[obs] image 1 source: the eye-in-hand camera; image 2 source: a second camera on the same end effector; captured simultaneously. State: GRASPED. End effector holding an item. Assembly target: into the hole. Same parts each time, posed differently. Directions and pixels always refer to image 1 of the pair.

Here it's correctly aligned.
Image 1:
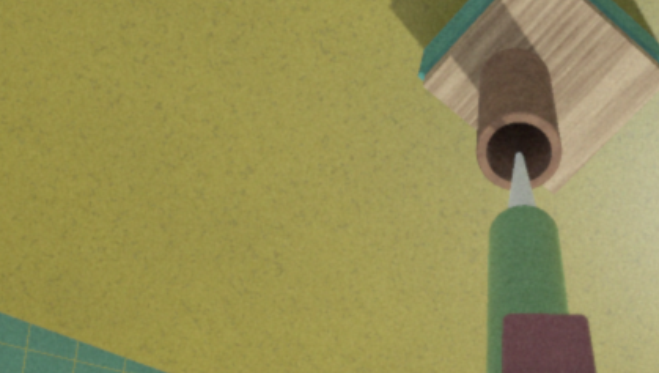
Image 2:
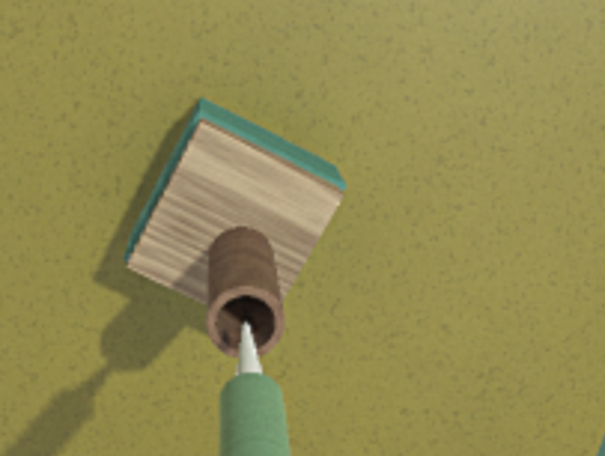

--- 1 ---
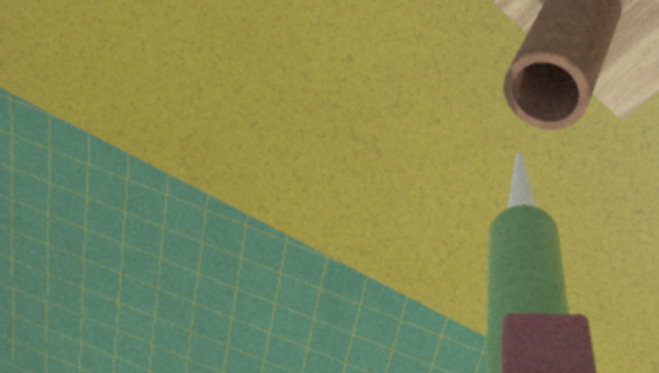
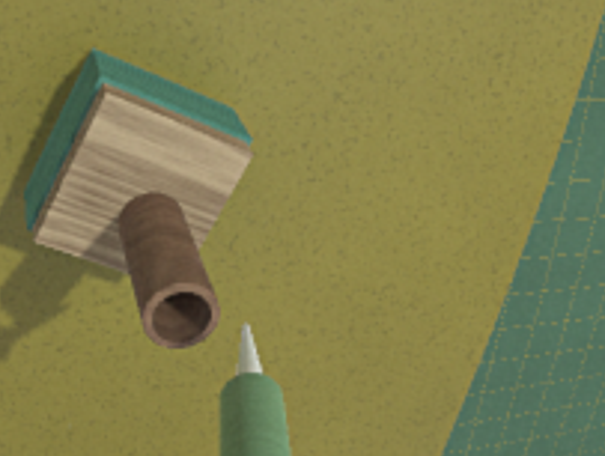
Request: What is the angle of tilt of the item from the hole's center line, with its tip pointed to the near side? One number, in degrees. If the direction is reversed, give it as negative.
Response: -14
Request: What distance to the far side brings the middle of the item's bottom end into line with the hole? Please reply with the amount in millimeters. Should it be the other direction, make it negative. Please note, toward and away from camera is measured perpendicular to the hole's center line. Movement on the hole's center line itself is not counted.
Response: -16
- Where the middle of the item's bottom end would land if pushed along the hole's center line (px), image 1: [524, 144]
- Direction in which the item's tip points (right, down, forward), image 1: [0.00, -0.33, 0.94]

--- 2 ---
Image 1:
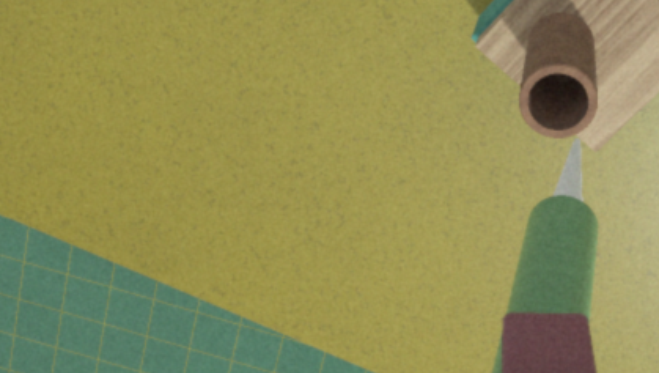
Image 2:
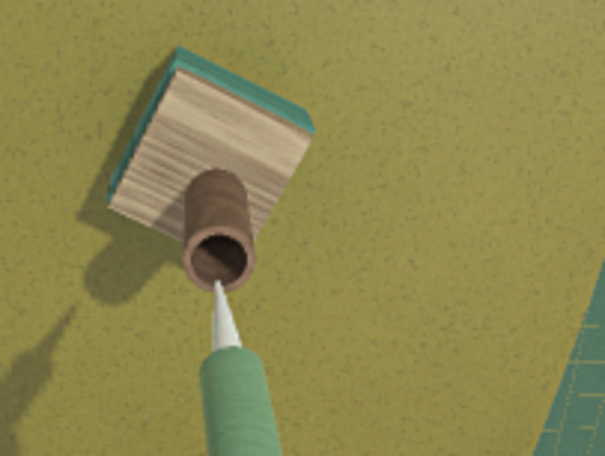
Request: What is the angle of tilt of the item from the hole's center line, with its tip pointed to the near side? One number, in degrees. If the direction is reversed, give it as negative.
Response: +2
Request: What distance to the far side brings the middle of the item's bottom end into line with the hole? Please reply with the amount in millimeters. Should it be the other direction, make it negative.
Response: 0
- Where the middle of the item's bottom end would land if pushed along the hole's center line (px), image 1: [577, 103]
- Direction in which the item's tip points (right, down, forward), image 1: [0.15, -0.37, 0.92]
